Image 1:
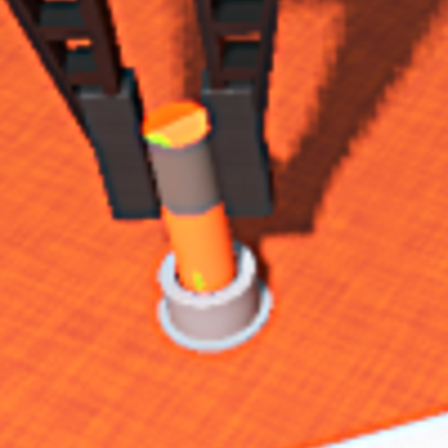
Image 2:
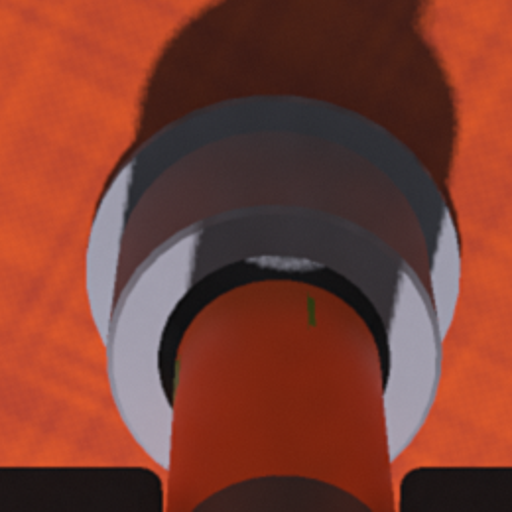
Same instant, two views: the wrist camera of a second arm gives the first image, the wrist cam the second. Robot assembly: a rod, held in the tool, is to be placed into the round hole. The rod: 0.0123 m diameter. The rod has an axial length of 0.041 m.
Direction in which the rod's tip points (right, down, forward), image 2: [0.00, -0.32, 0.95]

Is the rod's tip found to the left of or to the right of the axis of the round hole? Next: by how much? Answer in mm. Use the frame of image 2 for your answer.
0.2 mm right
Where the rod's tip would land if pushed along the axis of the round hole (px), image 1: (208, 271)
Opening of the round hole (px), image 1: (207, 269)
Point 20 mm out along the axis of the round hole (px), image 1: (192, 201)
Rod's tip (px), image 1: (207, 270)
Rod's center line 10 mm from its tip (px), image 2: (279, 459)
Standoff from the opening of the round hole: 0.2 mm
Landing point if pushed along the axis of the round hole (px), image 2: (277, 371)
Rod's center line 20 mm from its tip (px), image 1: (193, 203)

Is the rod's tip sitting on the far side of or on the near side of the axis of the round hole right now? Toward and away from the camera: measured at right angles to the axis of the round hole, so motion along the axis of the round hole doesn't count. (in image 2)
Far side

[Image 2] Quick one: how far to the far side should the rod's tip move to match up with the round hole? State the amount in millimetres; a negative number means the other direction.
-0.7
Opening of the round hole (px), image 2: (274, 361)
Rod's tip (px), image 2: (277, 372)

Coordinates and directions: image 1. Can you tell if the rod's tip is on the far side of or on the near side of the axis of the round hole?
Near side

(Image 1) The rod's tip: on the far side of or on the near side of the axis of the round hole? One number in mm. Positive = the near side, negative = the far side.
0.7
